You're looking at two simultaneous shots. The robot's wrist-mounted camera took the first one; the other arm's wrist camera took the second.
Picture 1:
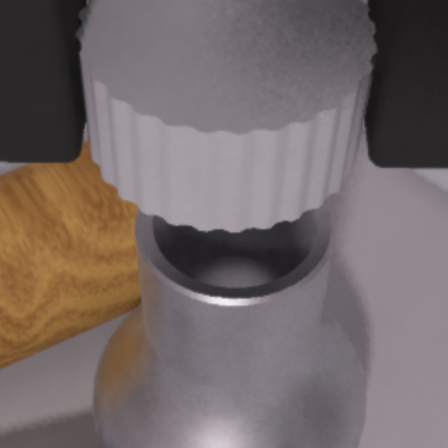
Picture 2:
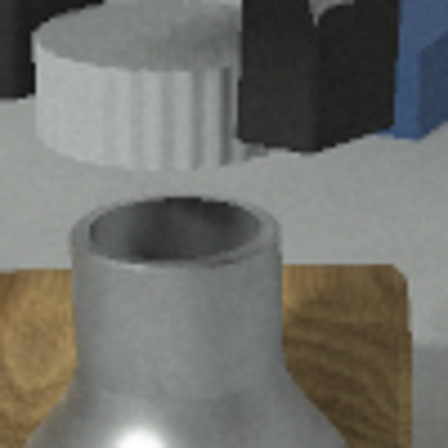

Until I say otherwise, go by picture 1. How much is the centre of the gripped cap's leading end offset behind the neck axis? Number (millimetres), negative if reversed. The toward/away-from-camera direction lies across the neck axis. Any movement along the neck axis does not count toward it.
1.0
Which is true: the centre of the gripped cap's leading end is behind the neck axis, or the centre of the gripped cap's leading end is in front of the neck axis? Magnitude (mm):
1.0 mm behind
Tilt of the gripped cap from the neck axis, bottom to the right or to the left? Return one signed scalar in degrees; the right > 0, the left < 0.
-1
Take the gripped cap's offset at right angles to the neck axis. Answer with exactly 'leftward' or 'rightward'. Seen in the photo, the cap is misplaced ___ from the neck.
leftward
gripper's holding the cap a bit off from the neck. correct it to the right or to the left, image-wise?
to the right
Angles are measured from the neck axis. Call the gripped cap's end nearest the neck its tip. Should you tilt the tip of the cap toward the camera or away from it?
away
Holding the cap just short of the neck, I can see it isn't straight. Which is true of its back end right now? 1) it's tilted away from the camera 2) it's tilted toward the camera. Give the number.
1
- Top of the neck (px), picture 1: [235, 223]
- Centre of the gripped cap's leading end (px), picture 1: [223, 133]
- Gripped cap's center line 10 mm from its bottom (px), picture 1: [226, 50]
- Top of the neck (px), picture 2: [174, 227]
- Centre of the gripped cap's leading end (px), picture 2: [164, 128]
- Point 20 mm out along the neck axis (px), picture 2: [169, 74]
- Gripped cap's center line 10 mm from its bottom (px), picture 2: [164, 50]
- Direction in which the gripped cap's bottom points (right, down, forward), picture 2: [0.01, 0.95, 0.32]
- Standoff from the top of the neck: 12.5 mm
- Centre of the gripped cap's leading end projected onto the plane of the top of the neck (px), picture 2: [168, 222]
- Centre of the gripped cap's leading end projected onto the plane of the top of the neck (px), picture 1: [222, 217]
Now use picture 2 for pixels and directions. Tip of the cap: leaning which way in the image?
Left
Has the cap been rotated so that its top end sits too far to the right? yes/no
yes
